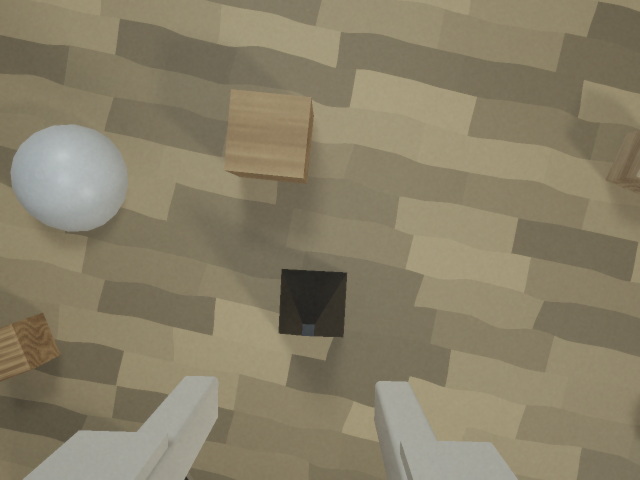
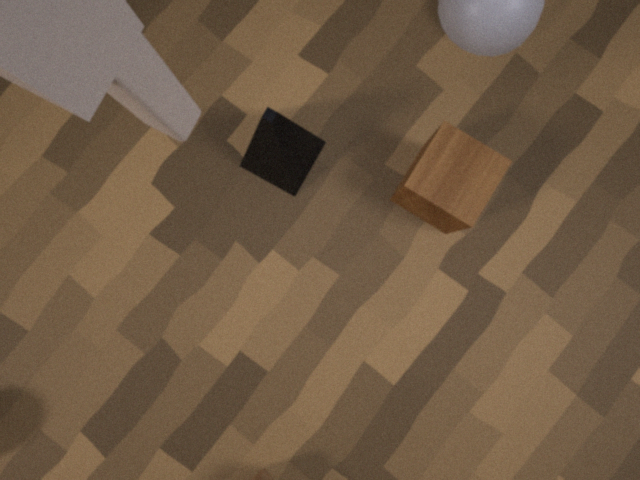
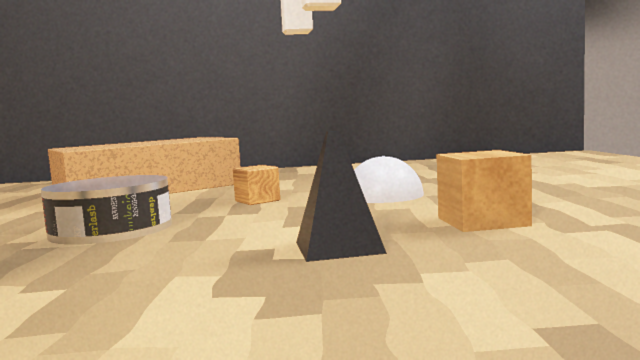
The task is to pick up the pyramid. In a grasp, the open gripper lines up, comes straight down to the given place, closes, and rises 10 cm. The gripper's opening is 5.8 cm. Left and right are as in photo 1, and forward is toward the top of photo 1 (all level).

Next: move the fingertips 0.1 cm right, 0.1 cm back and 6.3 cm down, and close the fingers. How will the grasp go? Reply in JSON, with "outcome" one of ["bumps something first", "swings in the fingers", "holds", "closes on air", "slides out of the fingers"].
{"outcome": "slides out of the fingers"}
